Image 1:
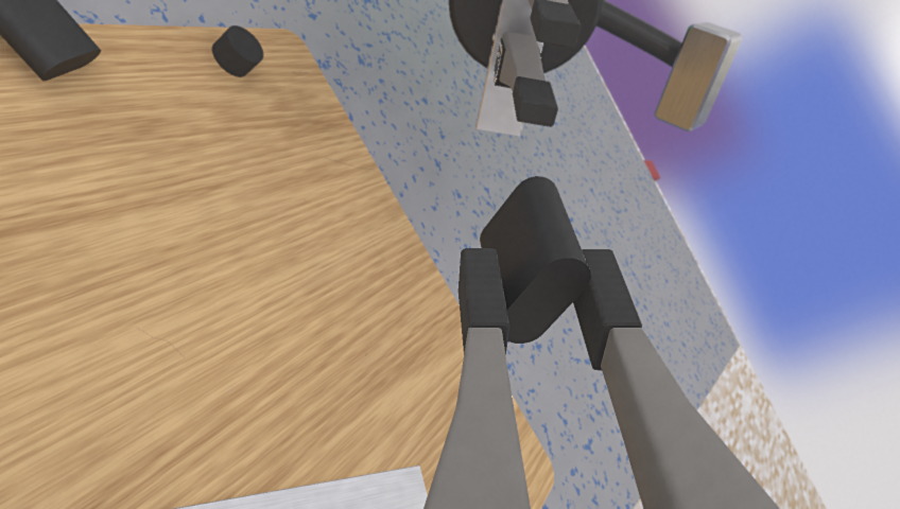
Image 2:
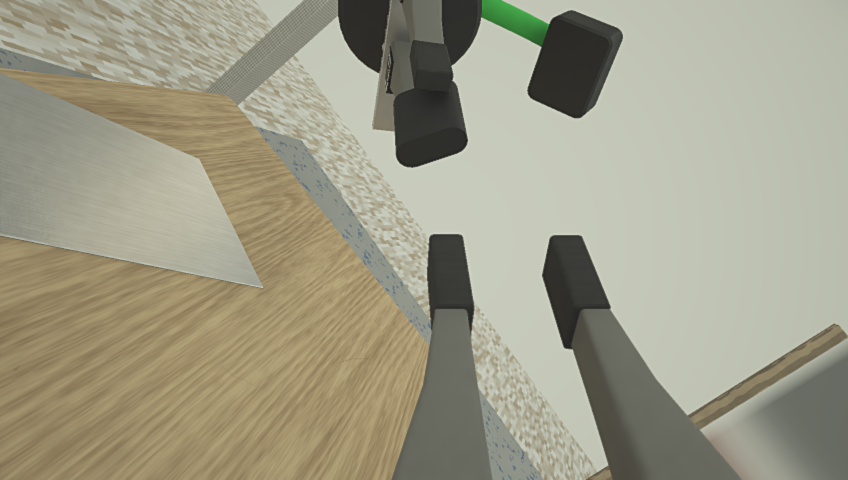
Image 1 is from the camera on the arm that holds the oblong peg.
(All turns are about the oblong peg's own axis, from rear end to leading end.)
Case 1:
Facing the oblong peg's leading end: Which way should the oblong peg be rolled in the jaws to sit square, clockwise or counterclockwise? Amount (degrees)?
Clockwise, 30°
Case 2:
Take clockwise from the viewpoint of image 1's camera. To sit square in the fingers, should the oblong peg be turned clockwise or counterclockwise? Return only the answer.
Counterclockwise
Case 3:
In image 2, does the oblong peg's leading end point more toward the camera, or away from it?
Toward
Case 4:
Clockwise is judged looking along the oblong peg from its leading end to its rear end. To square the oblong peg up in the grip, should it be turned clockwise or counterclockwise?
Clockwise
